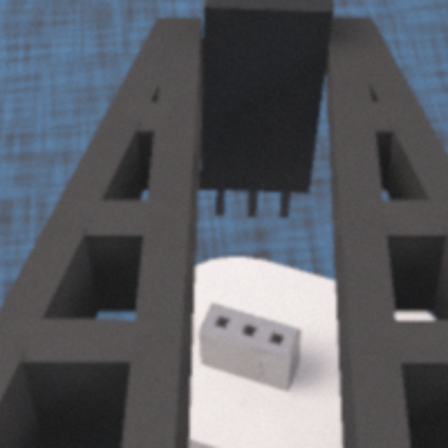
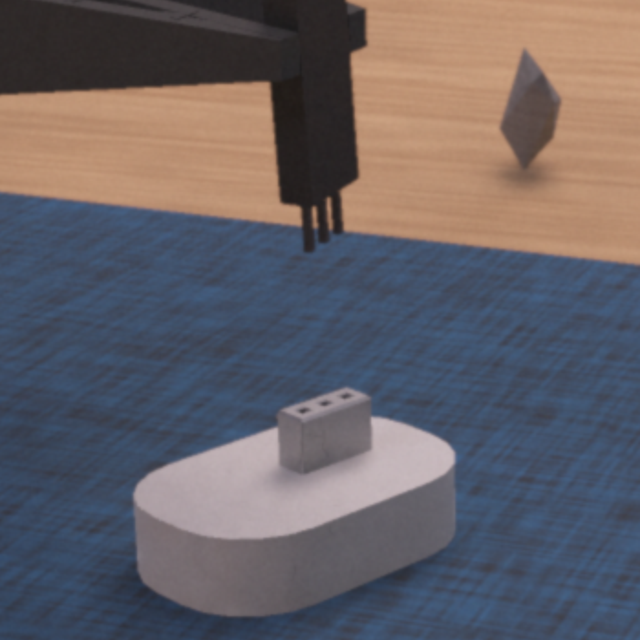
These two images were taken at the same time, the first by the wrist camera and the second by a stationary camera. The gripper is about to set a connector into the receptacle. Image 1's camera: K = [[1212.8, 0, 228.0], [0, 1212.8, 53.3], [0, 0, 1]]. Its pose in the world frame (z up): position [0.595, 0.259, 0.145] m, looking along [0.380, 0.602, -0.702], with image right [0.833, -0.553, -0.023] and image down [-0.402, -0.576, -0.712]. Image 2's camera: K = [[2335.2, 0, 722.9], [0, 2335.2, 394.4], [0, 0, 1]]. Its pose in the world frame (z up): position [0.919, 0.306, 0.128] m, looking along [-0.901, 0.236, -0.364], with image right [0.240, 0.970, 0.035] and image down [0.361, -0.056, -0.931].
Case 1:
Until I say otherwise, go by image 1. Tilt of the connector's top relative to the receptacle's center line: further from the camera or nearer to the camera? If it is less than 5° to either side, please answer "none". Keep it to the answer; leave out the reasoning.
none

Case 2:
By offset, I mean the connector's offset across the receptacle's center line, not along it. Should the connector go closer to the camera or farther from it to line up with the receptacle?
Closer

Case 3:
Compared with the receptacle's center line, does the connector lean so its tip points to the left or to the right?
Left

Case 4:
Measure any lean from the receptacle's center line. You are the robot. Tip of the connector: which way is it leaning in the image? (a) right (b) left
b

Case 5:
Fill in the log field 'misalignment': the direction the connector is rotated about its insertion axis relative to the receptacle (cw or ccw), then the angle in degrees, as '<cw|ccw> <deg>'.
ccw 19
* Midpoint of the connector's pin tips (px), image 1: (251, 213)
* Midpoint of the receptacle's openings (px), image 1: (249, 329)
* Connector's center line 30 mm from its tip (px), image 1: (266, 16)
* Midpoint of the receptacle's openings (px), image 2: (324, 402)
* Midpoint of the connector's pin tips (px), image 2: (324, 242)
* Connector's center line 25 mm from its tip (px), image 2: (308, 44)
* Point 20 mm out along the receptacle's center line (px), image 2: (320, 252)
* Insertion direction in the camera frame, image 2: [-0.03, 0.93, 0.36]
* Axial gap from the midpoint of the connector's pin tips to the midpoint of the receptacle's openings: 21.6 mm
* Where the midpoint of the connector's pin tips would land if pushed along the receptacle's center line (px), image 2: (329, 405)
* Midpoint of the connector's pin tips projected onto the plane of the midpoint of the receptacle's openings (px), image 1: (253, 323)

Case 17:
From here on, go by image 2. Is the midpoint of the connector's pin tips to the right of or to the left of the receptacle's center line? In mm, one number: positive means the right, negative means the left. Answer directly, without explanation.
0.5

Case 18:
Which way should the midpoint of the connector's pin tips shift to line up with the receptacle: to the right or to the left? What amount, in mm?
Left, 0.5 mm
